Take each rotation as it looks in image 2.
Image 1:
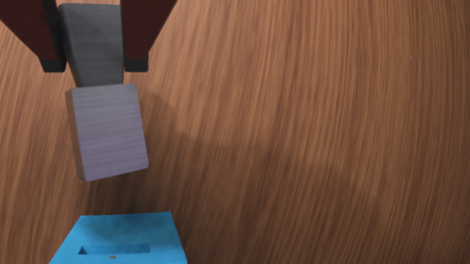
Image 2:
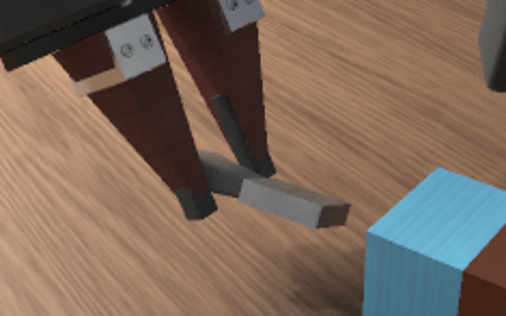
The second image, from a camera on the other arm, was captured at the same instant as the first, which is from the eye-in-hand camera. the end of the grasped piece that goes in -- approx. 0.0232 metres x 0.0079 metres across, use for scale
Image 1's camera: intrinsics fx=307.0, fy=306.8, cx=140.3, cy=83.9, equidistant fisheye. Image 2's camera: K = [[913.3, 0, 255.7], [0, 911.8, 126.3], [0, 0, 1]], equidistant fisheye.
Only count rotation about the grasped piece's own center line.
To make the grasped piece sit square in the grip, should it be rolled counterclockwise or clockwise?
Counterclockwise

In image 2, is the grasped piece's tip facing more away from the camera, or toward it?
Toward

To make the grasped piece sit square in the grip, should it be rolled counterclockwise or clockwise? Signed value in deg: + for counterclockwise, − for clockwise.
29.6
